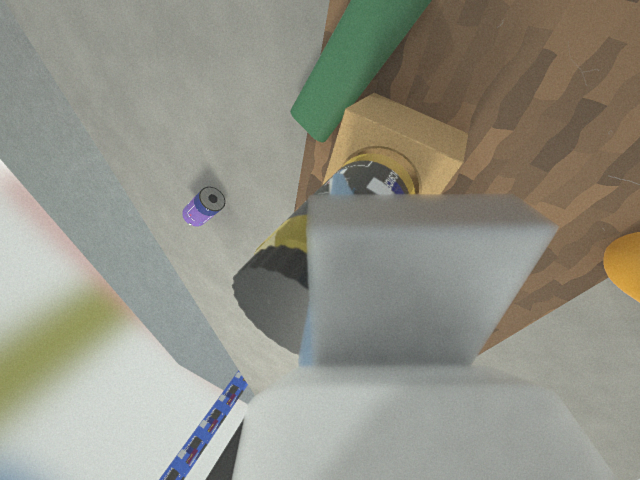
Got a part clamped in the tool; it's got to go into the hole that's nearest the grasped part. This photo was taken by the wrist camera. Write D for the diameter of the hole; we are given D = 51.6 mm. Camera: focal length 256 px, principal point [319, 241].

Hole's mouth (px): [376, 189]
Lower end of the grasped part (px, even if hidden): [373, 192]
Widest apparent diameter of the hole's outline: 80 px
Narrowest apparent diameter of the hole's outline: 72 px
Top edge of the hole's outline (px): [383, 149]
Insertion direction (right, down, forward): [0.45, -0.57, 0.69]
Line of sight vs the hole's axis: 29.9 deg
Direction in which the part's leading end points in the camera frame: [0.45, -0.57, 0.69]
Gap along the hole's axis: 9.0 mm
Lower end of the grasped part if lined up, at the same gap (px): [372, 195]
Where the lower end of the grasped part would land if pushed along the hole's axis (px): [377, 186]
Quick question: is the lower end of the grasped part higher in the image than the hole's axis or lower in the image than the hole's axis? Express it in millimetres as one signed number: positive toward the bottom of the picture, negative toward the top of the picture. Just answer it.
-2.1
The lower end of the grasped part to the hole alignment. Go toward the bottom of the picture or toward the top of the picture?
Down
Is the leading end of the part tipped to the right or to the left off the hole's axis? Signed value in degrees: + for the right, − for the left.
0.0
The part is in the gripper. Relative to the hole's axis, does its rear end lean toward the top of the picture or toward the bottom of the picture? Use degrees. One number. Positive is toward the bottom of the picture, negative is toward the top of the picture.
0.3
